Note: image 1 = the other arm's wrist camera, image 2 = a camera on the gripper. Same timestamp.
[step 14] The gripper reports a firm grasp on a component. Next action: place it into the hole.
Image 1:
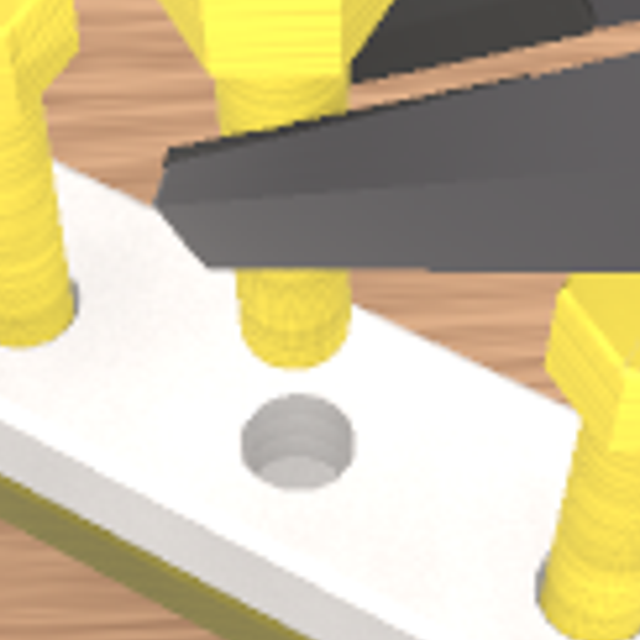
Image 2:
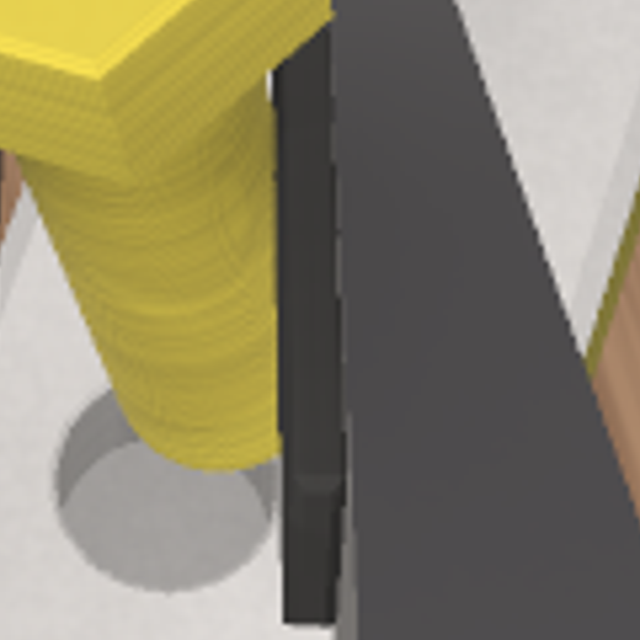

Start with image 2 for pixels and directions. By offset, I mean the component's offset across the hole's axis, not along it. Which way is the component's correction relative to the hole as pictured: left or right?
Left
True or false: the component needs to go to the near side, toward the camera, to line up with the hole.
True
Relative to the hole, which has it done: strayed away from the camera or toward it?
away
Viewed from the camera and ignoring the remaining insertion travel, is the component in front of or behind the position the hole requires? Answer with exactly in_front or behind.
behind
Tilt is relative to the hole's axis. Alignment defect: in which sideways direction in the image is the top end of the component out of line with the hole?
Left
